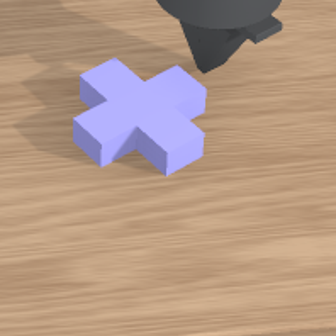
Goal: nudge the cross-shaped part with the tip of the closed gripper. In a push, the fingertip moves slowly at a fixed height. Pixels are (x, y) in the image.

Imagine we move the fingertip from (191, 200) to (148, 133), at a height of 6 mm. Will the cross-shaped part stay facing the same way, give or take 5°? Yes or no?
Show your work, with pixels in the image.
In the image, it goes mostly up.
The center of mass is at (140, 115). Projected to the push's height, it's at (139, 119).
The push's line passes through the center of mass.
Pushing up, through the center of mass, slides it with almost no turn.
Answer: Yes
